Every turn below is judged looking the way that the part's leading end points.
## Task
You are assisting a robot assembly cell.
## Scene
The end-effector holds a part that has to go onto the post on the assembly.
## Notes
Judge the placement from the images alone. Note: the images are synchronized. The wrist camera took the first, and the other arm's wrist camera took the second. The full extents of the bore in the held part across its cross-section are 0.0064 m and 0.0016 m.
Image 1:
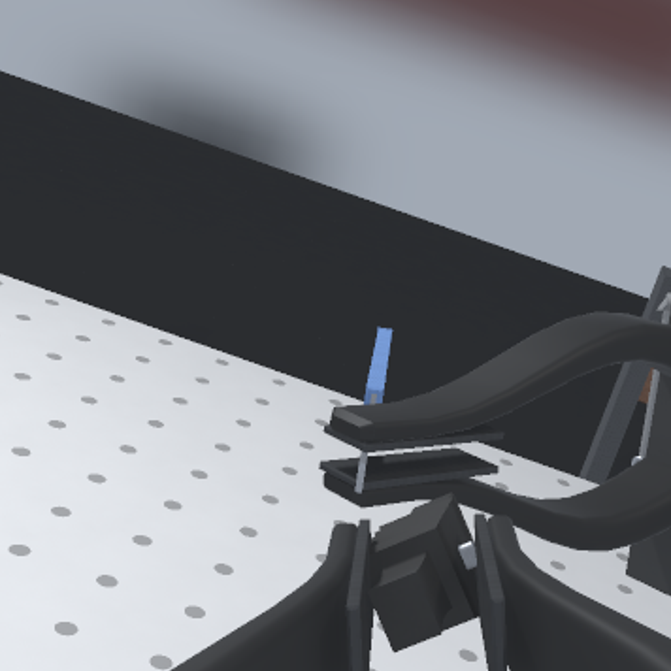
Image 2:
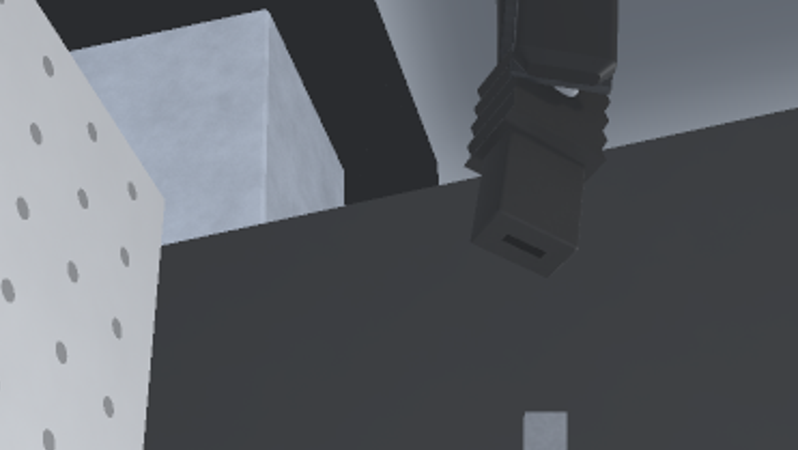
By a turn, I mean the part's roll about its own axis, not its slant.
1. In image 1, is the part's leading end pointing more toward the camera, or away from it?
Away

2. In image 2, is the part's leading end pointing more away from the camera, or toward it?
Toward

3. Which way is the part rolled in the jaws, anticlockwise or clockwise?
Anticlockwise
